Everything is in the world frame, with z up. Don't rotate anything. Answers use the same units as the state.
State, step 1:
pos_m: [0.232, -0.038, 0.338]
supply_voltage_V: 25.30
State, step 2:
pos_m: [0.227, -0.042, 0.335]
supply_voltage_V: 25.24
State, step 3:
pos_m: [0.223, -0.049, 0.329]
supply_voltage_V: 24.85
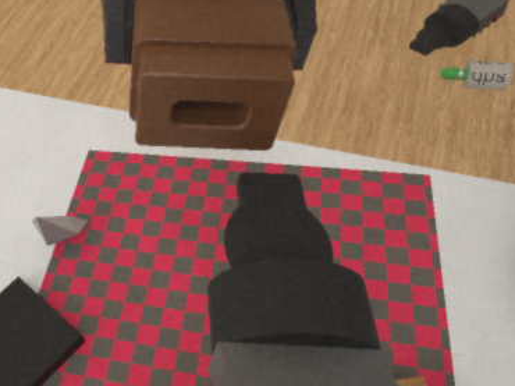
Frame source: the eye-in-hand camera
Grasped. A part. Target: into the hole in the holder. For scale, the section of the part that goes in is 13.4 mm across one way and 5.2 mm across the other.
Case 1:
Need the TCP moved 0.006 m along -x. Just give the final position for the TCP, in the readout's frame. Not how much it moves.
[0.217, -0.049, 0.329]
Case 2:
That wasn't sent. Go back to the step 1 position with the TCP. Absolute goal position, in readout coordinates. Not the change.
[0.232, -0.038, 0.338]
